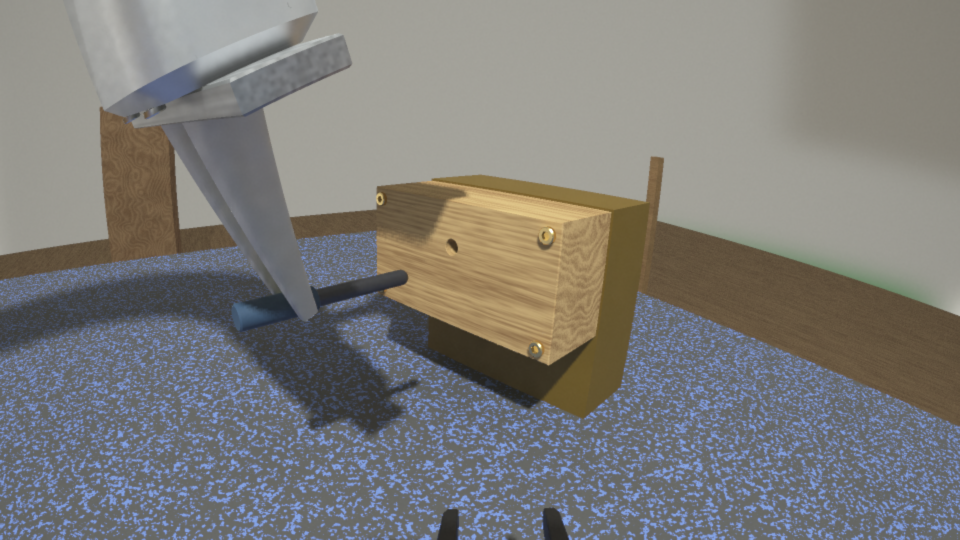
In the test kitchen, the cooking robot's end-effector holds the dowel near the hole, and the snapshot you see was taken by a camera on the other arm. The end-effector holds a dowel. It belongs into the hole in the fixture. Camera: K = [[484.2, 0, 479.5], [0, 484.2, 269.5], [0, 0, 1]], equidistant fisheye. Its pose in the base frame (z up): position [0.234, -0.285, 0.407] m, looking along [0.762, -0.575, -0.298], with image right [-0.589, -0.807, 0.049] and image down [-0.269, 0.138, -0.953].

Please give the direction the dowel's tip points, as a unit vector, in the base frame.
[0.18, -0.98, 0.00]
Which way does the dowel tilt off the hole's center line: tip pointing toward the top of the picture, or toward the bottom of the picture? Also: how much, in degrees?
down, 1 degree
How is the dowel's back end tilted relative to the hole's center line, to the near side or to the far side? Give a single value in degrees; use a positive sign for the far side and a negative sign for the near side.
2
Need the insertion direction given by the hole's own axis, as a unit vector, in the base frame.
[0.22, -0.98, 0.00]
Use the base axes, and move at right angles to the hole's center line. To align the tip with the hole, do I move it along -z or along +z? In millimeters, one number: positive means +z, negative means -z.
-0.6
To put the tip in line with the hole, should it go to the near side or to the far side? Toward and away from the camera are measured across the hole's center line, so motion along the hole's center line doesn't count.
far side
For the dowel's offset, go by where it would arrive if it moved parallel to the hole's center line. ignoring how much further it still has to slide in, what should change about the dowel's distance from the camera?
make it farther
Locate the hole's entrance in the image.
(451, 247)
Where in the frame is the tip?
(406, 276)
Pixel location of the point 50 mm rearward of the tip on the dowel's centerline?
(267, 310)
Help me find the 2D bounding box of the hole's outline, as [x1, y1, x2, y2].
[445, 239, 457, 255]
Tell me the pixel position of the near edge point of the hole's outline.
(457, 245)
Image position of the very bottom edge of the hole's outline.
(453, 255)
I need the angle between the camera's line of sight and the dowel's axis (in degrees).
54 degrees
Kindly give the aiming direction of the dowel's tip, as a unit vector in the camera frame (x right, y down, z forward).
[0.69, -0.18, 0.70]
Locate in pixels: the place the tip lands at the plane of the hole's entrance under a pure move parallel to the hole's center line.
(485, 255)
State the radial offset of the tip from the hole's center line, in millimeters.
18.6 mm
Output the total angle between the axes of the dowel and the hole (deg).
2 degrees
